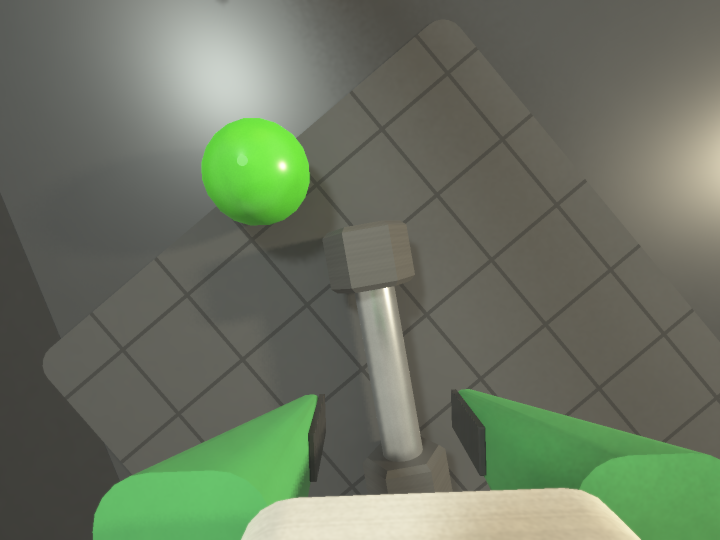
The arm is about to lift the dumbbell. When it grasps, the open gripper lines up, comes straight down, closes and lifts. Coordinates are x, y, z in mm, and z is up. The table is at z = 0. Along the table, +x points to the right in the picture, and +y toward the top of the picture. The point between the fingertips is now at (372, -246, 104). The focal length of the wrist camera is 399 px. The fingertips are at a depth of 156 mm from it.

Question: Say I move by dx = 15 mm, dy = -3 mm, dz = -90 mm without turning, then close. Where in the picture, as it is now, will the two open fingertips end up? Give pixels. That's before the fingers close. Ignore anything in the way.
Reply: (361, 361) and (440, 359)

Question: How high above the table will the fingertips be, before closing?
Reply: 14 mm

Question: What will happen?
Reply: It's held firmly, and lifts cleanly.

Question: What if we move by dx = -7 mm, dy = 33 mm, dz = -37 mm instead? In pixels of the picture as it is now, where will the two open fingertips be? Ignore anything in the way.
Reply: (316, 314) and (418, 310)

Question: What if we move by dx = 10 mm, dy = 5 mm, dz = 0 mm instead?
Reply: (350, 399) and (475, 394)

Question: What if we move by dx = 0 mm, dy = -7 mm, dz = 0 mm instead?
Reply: (325, 430) and (451, 425)

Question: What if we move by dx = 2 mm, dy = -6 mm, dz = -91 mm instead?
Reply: (340, 365) and (419, 362)
